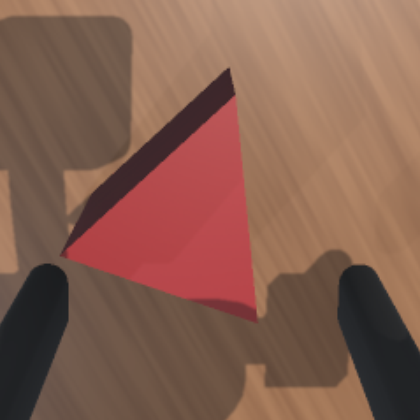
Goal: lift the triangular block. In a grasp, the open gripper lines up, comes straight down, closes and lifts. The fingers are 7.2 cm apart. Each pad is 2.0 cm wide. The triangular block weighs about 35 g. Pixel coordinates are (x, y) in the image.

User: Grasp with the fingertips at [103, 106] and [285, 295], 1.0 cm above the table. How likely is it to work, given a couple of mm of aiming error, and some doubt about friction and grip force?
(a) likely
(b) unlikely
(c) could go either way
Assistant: a
